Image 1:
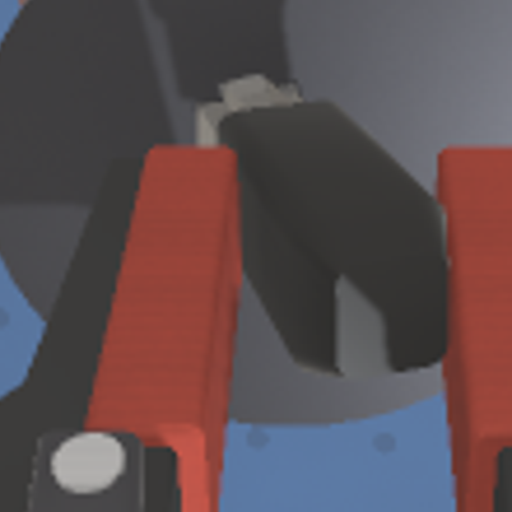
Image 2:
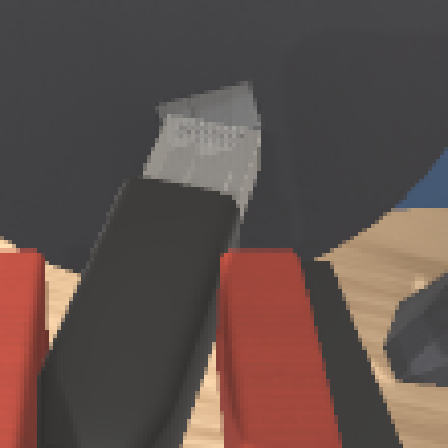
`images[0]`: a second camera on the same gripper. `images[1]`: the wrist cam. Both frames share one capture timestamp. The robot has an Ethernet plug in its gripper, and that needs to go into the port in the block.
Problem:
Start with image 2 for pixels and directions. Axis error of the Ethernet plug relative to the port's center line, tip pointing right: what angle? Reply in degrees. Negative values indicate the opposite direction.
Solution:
20

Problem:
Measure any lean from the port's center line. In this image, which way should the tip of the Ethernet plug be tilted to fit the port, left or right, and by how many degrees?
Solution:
Left, 20 degrees

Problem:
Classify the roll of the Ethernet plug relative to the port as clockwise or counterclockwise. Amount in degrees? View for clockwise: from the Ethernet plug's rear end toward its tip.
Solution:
16 degrees clockwise

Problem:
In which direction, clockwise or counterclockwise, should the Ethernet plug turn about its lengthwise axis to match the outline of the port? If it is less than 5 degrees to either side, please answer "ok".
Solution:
Counterclockwise

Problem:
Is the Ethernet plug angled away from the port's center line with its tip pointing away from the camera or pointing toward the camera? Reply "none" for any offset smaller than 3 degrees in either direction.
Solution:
Toward

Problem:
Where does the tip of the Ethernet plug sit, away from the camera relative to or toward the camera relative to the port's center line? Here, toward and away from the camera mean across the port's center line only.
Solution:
Away

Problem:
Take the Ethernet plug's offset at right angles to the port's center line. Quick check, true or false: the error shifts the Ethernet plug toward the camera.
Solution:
False
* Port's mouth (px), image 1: (254, 121)
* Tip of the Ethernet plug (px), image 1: (248, 126)
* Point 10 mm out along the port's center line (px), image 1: (247, 164)
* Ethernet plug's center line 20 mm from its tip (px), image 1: (295, 188)
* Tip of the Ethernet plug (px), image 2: (213, 141)
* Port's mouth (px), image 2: (208, 116)
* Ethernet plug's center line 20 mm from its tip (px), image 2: (169, 258)
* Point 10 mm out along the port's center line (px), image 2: (215, 160)
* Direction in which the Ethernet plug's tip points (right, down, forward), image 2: [0.29, -0.64, 0.71]
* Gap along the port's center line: 4 mm
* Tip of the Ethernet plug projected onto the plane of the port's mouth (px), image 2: (211, 125)
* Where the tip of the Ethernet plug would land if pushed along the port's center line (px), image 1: (251, 111)

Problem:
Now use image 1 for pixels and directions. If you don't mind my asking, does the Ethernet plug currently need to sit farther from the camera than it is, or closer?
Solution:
farther
